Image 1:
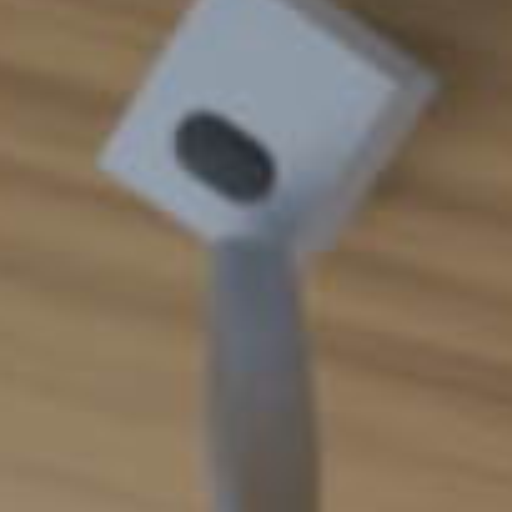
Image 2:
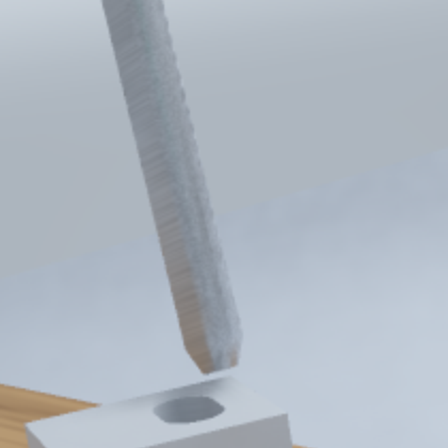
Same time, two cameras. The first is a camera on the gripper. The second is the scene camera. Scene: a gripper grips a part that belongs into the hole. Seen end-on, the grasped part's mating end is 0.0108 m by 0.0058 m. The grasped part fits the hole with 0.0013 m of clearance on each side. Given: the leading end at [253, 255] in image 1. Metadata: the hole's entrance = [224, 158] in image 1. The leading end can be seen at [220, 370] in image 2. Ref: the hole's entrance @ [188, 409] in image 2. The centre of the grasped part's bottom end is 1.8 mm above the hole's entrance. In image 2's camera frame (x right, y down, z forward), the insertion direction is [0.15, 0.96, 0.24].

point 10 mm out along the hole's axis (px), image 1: [202, 162]
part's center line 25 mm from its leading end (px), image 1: [256, 317]
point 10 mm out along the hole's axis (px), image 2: [175, 336]
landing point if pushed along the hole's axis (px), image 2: [222, 382]
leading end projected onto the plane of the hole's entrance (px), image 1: [256, 254]
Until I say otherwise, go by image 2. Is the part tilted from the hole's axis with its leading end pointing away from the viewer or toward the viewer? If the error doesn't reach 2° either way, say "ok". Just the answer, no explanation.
toward
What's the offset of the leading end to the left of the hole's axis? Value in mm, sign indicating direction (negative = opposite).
-5.2
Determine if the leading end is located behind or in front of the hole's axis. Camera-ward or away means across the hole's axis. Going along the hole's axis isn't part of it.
behind
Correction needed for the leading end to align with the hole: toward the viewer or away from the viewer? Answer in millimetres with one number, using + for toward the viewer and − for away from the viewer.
10.9
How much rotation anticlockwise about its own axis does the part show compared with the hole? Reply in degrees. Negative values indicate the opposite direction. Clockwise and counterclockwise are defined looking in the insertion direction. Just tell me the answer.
15
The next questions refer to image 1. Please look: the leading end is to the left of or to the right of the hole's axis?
right
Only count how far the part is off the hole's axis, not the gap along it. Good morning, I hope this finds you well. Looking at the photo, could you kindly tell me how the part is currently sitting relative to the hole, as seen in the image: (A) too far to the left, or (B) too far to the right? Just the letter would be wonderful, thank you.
B
